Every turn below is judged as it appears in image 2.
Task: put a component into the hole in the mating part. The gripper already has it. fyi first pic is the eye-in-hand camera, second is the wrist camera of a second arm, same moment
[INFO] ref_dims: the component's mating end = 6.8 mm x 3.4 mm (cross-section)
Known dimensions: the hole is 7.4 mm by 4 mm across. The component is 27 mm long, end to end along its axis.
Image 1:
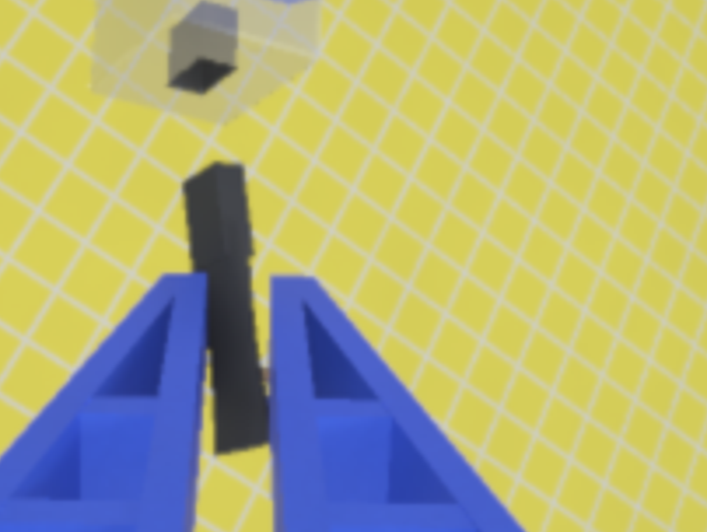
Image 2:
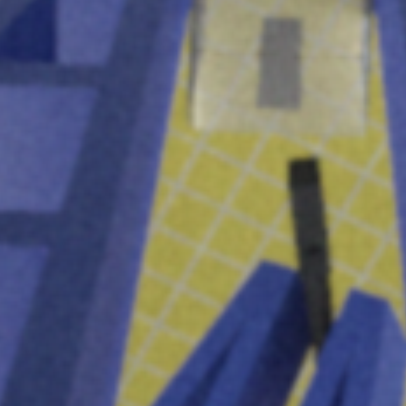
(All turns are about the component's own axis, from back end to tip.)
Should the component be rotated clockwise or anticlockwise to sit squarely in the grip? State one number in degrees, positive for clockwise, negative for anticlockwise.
31
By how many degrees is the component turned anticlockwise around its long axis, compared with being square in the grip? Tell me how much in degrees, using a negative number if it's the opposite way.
31
